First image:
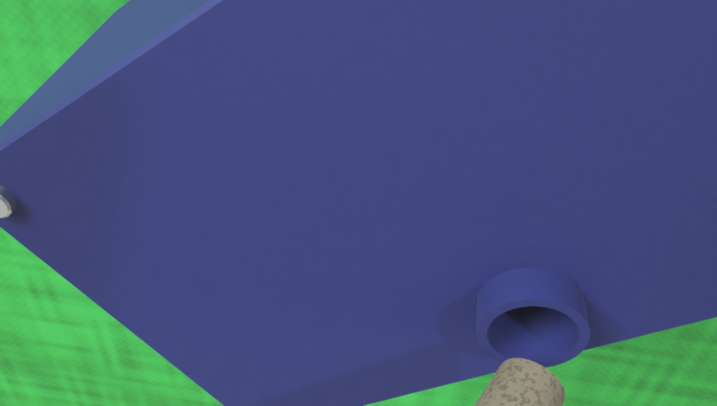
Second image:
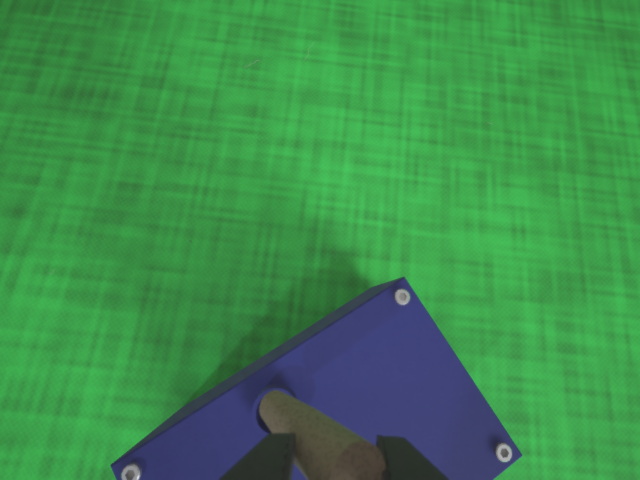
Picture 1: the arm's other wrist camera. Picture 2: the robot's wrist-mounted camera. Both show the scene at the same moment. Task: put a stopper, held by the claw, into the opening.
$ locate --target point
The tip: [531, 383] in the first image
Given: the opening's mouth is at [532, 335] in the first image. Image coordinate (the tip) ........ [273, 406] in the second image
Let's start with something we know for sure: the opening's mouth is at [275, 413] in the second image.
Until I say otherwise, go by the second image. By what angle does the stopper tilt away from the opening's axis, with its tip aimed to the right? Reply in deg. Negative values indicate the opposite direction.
-24

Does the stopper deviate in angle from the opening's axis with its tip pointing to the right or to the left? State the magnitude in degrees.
24 degrees left

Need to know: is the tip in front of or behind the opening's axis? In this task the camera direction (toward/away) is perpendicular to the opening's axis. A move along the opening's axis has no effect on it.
In front

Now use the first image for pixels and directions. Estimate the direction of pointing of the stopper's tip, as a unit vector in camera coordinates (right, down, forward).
[0.54, -0.55, 0.64]

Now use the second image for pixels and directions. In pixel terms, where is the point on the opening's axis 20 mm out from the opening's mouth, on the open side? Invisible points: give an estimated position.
[267, 439]

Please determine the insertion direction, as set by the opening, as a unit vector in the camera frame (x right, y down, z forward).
[-0.05, 0.22, 0.97]

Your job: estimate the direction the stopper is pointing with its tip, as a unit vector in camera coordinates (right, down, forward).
[-0.47, 0.18, 0.87]

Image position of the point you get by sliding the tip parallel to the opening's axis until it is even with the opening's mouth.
[275, 401]

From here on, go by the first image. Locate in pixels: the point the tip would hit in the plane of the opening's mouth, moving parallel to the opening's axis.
[528, 351]

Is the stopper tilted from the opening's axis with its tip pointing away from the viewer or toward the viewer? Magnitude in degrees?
6 degrees away

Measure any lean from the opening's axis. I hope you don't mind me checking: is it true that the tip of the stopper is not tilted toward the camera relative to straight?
Yes
